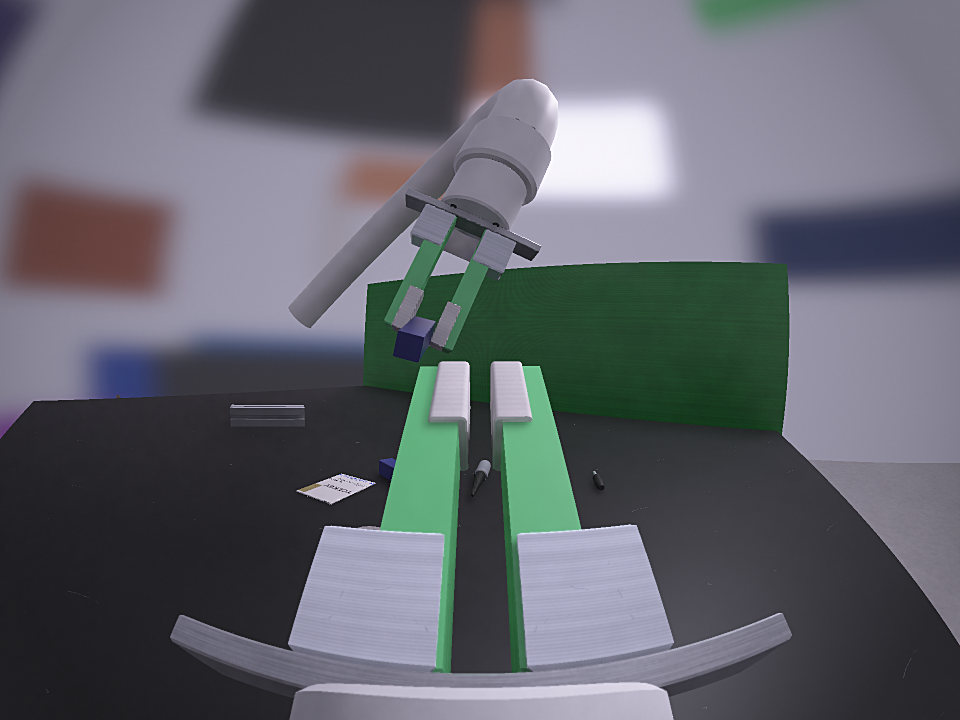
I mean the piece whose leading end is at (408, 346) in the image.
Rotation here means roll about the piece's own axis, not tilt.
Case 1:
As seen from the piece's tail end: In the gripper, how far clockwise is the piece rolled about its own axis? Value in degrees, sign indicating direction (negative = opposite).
9
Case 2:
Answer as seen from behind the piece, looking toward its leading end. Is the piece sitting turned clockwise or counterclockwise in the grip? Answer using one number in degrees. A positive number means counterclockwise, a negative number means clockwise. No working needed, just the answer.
-9
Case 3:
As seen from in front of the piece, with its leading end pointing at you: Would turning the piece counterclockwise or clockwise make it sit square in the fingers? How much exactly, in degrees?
9° clockwise
